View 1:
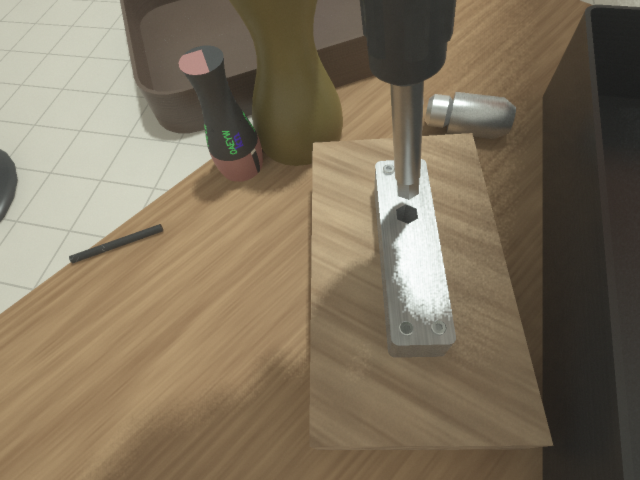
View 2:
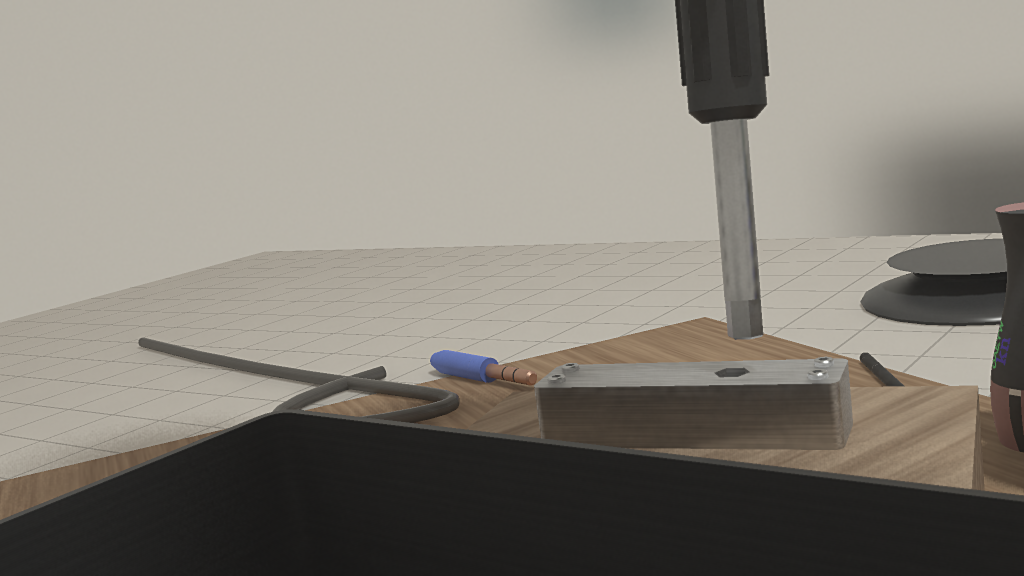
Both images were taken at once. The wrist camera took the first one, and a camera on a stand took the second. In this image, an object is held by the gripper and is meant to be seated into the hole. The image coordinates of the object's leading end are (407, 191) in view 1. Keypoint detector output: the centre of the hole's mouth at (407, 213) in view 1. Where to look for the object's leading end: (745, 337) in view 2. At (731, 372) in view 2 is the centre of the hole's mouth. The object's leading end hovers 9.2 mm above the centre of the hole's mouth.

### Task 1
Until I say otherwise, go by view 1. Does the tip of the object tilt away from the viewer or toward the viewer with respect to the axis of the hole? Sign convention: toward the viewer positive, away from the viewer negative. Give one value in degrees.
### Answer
-2
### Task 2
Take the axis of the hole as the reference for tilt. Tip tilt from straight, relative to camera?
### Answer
2° away from the camera.
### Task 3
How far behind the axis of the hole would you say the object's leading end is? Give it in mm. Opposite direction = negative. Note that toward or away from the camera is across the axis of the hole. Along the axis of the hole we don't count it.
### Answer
4
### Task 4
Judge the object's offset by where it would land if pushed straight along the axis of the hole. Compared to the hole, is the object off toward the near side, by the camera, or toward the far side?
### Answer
Toward the far side, 4 mm.
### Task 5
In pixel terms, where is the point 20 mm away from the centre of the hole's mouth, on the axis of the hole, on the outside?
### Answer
(412, 182)
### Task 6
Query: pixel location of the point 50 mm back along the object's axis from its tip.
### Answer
(407, 84)
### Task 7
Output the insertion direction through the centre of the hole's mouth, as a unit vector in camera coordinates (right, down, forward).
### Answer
[0.09, 0.50, 0.86]
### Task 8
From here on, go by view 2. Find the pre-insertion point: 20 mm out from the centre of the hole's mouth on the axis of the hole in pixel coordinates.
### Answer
(724, 297)
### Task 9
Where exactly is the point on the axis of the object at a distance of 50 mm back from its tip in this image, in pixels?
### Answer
(730, 141)
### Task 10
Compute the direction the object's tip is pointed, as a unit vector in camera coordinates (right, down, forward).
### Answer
[0.10, 0.99, 0.09]
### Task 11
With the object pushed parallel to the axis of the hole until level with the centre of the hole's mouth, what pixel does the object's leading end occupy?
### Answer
(749, 371)
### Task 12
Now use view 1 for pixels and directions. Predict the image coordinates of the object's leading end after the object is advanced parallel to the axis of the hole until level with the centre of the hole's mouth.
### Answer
(405, 204)
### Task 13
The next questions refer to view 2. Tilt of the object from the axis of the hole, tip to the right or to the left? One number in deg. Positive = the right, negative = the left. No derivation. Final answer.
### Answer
-1
